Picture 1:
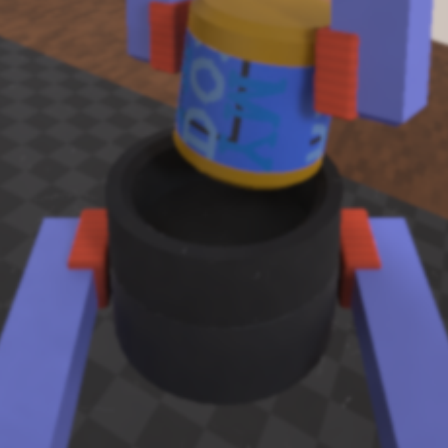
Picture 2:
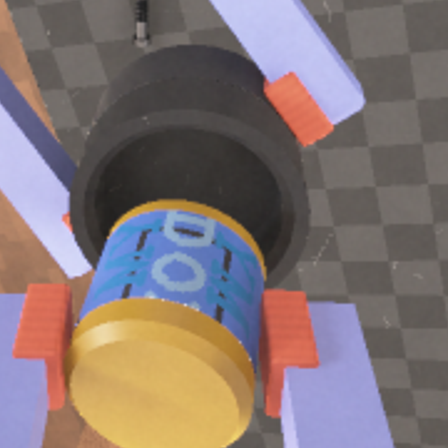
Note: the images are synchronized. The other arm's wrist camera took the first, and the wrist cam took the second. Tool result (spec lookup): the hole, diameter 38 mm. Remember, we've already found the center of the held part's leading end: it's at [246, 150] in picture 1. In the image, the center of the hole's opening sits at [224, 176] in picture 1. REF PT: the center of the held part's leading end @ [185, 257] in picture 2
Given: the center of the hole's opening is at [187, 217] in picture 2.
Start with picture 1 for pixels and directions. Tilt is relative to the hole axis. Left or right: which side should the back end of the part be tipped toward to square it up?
Left
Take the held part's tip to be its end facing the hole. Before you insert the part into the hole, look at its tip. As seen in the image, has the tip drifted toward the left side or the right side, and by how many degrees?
The left side, 8 degrees
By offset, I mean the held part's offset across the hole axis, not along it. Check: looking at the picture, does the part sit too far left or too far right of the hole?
Too far right
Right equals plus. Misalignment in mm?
5 mm
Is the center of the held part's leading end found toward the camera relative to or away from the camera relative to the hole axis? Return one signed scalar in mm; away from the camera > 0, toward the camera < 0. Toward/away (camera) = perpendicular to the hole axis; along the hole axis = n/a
6
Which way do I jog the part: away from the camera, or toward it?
toward
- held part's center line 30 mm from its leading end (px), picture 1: [268, 17]
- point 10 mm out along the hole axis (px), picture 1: [224, 132]
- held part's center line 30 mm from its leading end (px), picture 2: [156, 386]
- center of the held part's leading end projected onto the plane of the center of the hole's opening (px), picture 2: [186, 249]
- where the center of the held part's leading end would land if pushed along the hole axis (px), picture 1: [246, 160]
